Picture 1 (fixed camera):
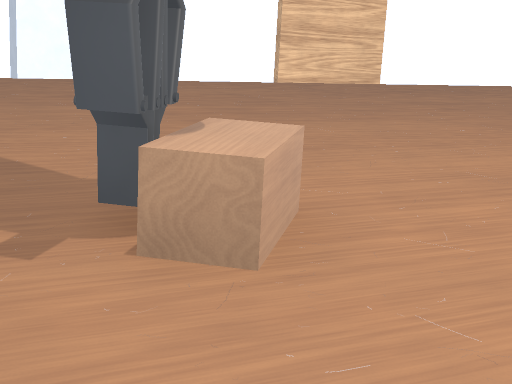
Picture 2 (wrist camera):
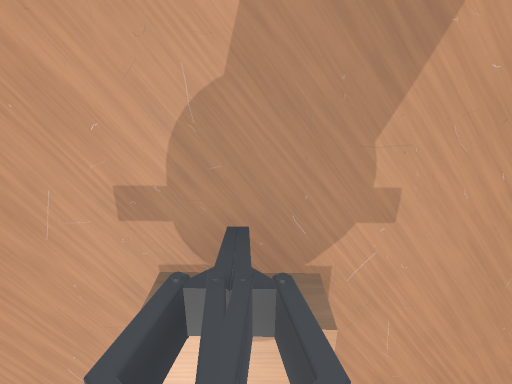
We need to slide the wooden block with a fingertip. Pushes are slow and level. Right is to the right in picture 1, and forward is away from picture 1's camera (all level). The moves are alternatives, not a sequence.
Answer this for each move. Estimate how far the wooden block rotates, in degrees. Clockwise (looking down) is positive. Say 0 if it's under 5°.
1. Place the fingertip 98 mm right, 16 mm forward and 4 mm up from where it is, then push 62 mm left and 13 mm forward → -45
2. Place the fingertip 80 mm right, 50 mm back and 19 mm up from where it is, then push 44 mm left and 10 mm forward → 33
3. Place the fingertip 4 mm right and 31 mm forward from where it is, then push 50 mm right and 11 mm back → 33
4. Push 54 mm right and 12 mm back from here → 0
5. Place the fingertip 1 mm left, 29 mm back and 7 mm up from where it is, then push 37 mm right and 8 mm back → -28
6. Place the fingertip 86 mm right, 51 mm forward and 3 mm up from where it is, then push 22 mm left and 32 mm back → 0
